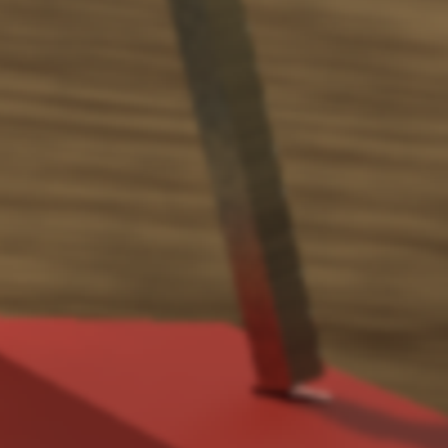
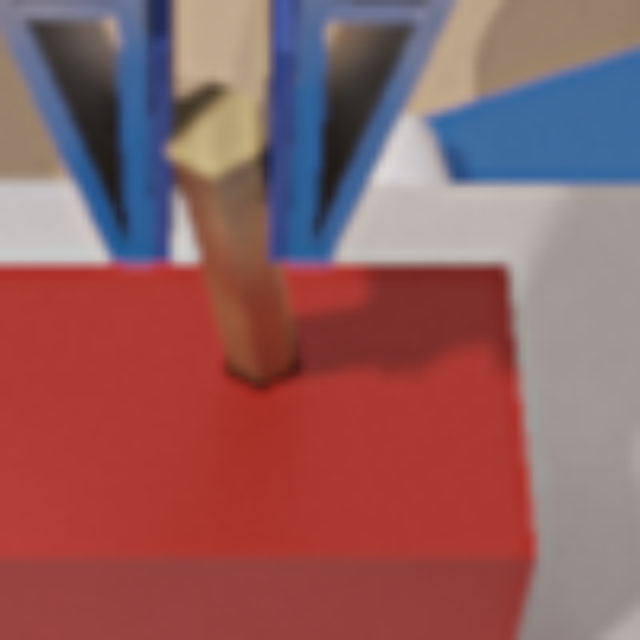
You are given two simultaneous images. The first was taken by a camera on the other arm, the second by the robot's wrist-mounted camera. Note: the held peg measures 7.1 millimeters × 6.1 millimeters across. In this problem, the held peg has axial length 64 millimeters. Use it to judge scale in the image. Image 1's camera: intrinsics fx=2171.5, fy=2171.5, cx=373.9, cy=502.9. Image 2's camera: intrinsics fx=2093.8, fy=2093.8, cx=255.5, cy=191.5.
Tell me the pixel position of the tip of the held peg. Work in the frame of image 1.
[292, 377]
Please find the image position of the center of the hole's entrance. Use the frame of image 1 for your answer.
[291, 394]
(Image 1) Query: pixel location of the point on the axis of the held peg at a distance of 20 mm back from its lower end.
[243, 162]
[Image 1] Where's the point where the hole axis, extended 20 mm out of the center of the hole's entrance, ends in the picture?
[319, 173]
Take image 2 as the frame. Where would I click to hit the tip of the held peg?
[261, 349]
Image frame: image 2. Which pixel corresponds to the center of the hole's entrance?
[261, 356]
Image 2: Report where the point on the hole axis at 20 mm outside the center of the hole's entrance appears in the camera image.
[265, 233]
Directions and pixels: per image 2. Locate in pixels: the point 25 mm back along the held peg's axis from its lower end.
[246, 280]
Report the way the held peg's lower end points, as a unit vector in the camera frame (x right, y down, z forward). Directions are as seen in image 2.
[0.06, 0.31, 0.95]
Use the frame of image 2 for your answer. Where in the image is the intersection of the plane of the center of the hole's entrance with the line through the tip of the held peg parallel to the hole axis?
[261, 358]
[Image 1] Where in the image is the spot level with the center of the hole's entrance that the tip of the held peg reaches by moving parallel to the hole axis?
[290, 394]
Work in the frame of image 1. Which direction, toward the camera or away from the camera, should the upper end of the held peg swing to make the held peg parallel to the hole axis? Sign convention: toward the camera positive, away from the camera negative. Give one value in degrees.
-7
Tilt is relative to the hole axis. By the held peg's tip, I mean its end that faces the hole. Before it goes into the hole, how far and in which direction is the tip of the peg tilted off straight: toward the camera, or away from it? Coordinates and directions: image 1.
7° away from the camera
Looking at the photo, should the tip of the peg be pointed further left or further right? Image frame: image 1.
It should be pointed further left.
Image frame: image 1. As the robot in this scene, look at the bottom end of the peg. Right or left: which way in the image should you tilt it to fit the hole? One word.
left
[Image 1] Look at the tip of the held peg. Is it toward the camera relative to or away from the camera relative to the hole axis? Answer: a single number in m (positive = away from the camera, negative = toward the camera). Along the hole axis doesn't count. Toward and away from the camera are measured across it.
-0.0001
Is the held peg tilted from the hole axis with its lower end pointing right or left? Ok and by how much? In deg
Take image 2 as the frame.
Right, 3°
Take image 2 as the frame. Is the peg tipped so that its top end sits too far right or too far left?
left
